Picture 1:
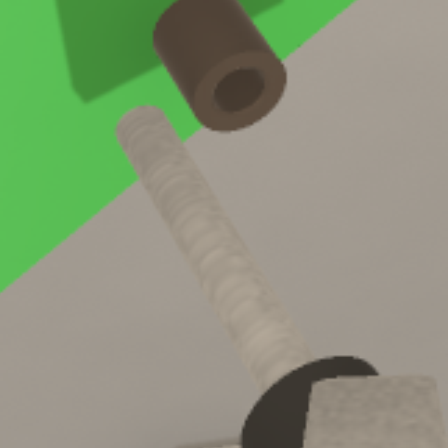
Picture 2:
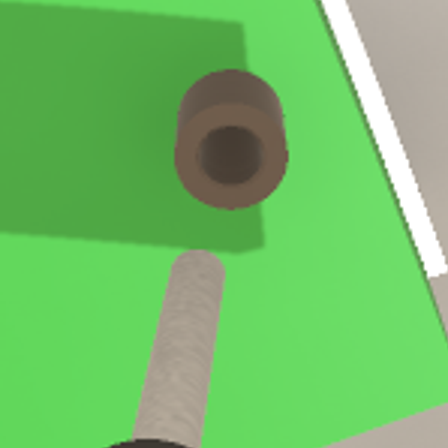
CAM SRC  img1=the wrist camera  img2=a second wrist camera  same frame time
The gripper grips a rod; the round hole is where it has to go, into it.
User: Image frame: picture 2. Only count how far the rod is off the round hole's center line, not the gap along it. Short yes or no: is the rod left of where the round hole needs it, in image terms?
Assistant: Yes
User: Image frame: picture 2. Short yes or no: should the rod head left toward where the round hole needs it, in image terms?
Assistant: No
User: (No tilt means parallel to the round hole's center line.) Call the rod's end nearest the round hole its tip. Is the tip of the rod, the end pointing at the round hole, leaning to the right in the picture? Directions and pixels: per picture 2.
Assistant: Yes
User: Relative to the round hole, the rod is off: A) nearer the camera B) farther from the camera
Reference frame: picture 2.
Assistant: B
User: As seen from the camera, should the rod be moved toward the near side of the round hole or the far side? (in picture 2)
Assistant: near
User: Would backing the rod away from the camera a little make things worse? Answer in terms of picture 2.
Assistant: Yes
